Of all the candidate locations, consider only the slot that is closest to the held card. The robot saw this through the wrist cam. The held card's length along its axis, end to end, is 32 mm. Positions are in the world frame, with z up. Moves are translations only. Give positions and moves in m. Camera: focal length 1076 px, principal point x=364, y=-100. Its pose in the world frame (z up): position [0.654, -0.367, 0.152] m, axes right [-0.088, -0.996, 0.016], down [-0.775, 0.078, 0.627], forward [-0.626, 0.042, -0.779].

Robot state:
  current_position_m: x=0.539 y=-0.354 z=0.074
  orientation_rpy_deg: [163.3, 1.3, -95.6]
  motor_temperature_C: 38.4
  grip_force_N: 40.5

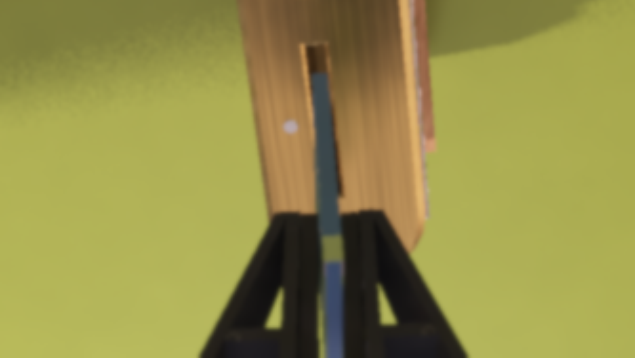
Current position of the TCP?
x=0.539 y=-0.354 z=0.074
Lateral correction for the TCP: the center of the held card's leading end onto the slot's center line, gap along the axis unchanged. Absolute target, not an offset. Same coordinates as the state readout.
x=0.539 y=-0.354 z=0.074
